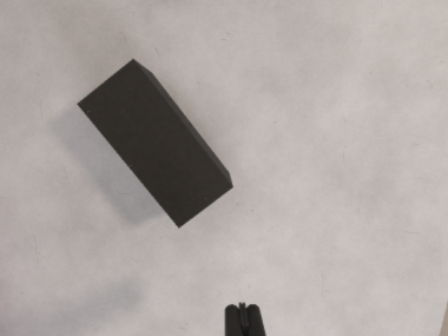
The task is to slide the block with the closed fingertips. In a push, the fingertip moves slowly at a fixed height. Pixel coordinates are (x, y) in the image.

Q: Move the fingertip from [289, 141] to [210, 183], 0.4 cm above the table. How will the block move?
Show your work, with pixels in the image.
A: In the image, it goes mostly left.
The center of mass is at [164, 143]. Projected to the push's height, it's at [169, 141].
The push's line passes below the center of mass.
Pushing left, below the center of mass, turns it clockwise.
Answer: It slides, and turns clockwise by about 25° (seen from above).
